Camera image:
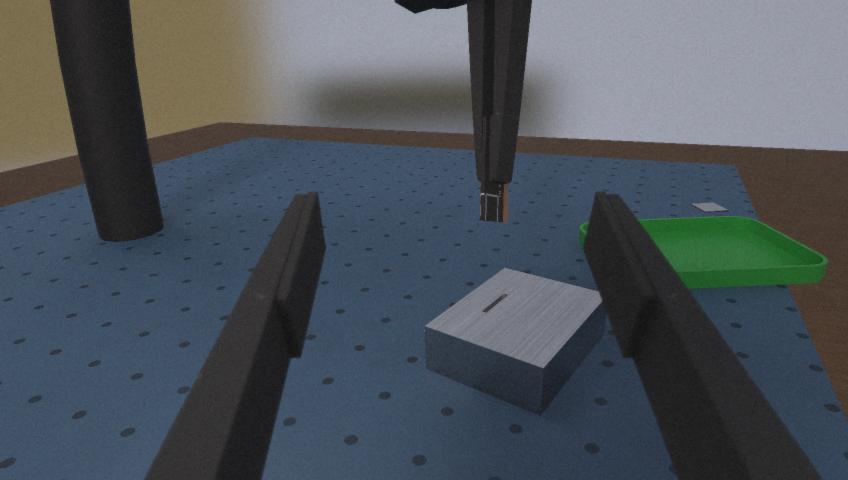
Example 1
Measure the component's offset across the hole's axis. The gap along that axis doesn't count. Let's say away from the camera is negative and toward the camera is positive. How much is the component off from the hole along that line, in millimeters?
+3.5 mm
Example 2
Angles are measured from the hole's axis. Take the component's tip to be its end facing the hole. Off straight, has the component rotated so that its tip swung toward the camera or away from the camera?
Toward the camera
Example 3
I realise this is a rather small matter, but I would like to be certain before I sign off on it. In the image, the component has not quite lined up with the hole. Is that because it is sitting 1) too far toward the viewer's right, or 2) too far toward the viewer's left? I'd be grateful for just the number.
2
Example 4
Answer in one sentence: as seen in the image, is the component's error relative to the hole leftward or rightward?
Its error is leftward.
